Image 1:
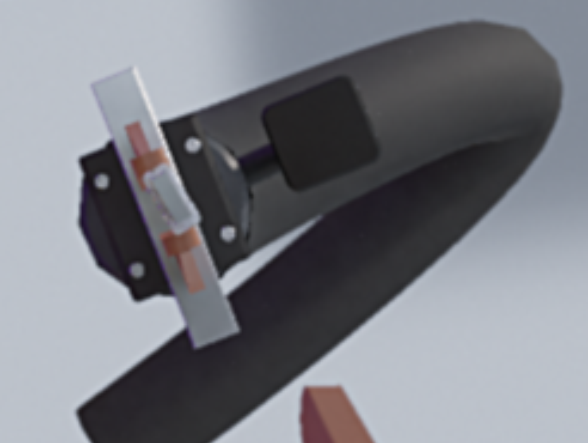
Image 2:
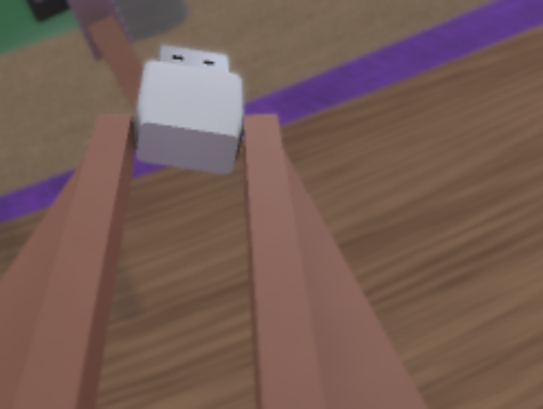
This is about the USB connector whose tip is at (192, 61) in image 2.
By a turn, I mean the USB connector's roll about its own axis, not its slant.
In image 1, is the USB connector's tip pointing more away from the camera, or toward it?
toward
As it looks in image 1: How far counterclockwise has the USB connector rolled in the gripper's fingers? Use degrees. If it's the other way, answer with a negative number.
10
